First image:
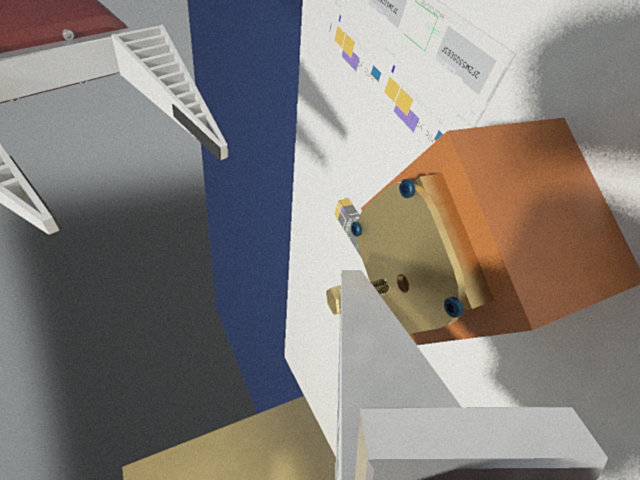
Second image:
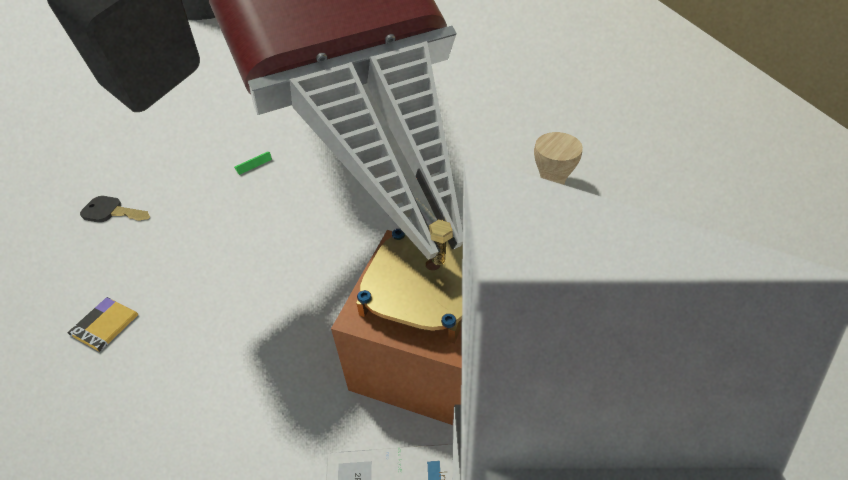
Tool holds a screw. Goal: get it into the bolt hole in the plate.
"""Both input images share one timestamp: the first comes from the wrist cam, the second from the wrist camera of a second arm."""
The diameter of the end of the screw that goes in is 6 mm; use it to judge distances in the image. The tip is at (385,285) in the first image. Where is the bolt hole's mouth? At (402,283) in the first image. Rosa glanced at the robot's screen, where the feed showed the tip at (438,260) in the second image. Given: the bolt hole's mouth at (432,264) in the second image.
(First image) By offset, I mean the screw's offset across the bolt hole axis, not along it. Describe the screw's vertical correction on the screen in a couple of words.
Move it down
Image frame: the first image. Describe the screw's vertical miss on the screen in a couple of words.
Too far up
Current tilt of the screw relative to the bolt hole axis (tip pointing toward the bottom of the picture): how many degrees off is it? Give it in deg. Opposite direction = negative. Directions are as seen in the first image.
-0.3
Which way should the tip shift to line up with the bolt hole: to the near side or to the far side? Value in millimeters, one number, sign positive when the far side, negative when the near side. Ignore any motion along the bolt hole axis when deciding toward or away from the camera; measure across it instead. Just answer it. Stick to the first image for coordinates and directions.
-3.4
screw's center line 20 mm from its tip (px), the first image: (336,300)
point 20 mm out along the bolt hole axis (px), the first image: (356,297)
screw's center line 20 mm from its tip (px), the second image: (440,230)
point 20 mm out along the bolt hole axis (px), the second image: (431,235)
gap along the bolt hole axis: 5.4 mm
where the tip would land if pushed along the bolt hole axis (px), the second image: (438,268)
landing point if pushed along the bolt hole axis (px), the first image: (396,282)
